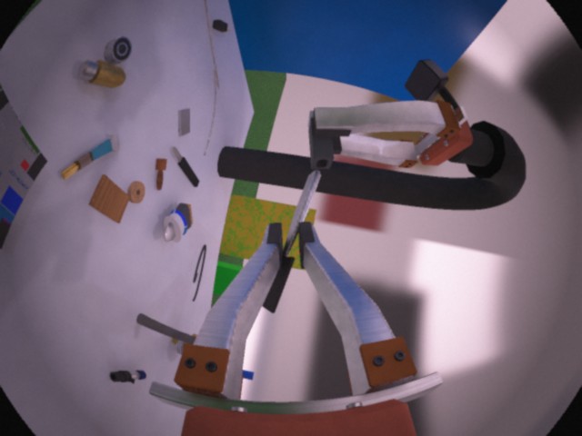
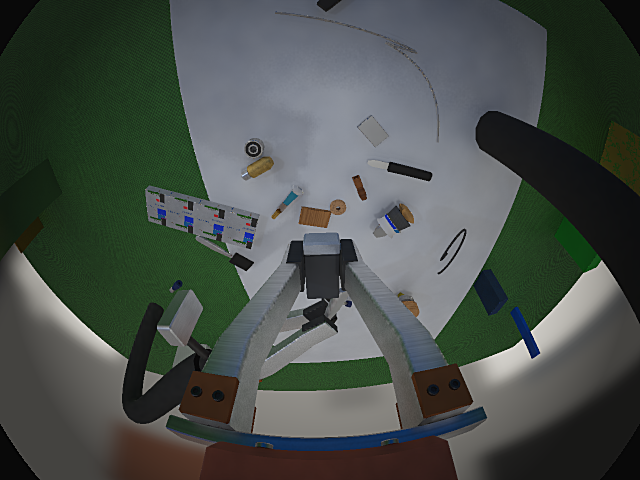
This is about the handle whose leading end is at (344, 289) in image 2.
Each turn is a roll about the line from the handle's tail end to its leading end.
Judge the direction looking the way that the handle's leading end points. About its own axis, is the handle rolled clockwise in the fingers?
yes
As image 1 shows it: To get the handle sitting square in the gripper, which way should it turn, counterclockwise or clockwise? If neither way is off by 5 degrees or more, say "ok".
counterclockwise
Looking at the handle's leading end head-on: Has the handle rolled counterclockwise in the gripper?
yes
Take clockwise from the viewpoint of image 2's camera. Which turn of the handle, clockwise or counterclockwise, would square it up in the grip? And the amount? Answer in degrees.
29 degrees clockwise
